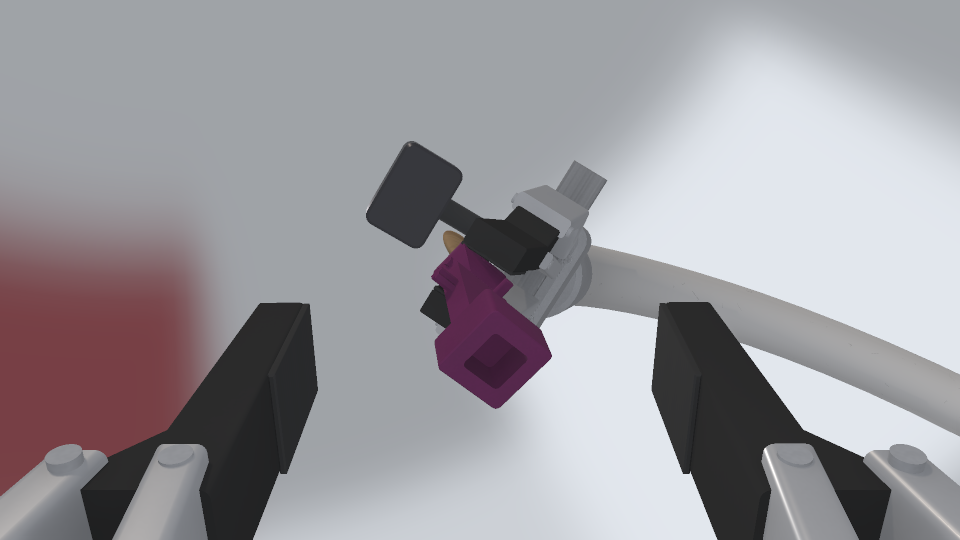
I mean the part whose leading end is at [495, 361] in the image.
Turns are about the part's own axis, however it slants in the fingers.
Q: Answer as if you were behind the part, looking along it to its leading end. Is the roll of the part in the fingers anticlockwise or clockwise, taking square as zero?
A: anticlockwise

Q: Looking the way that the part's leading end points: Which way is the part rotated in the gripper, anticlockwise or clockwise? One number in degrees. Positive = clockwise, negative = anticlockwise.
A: -9

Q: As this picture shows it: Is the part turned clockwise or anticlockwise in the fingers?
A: clockwise

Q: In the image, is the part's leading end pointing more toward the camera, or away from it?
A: toward

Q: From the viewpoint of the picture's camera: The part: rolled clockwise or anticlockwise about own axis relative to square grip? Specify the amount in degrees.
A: clockwise, 9°
